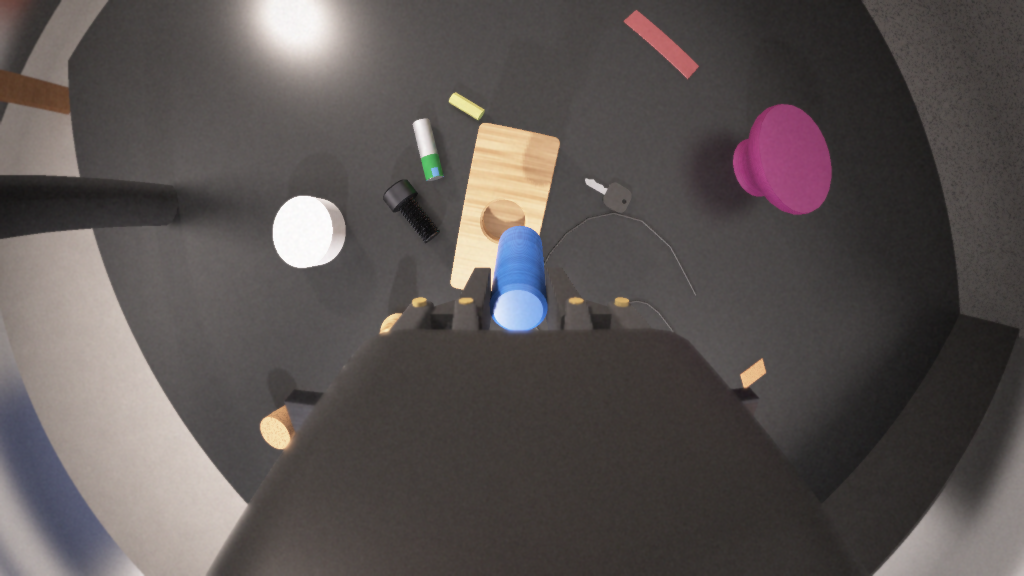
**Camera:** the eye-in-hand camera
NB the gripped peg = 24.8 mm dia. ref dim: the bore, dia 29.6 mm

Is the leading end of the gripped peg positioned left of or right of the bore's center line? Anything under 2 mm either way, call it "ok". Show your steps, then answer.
Leading end at (520,244), bore at (503,221)
Gap along the axis ≈ 42.9 mm
Pushed straight in, it lands at (519,231)
Its miss has a component of 15.2 px right
Scale that way ≈ 1.47 px/mm
Offset = 15.2 / 1.47 = 10.3 mm
Answer: Right
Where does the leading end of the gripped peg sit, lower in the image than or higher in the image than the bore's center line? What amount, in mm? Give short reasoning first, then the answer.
Leading end at (520,244), bore at (503,221)
Gap along the axis ≈ 42.9 mm
Pushed straight in, it lands at (519,231)
Its miss has a component of 9.8 px down in the image
Scale that way ≈ 1.44 px/mm
Offset = 9.8 / 1.44 = 6.8 mm
Answer: Lower, 6.8 mm
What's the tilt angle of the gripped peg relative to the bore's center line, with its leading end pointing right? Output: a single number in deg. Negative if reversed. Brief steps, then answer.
Leading end at (520,244)
50 mm back along its center line: (518,290)
If it were straight, that would be at (522,268)
The difference has a component of 3.7 px left
At about 2.23 px/mm, that's 3.7 / 2.23 = 1.7 mm
Its tail end leans asin(1.7 / 50) = 2° that way, so its leading end points right
Answer: 2
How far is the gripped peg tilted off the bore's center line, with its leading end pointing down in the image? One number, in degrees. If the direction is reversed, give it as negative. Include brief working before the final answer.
Leading end at (520,244)
50 mm back along its center line: (518,290)
If it were straight, that would be at (522,268)
The difference has a component of 23.2 px down in the image
At about 2.13 px/mm, that's 23.2 / 2.13 = 10.9 mm
Its tail end leans asin(10.9 / 50) = 13° that way, so its leading end points up in the image
Answer: -13
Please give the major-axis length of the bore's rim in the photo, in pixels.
43 px
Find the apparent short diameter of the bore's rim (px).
42 px
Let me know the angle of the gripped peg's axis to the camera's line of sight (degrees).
25°
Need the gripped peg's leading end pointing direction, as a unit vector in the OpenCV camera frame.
[0.03, -0.52, 0.85]
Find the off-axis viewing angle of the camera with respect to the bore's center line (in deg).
9°
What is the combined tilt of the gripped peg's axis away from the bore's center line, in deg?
13°
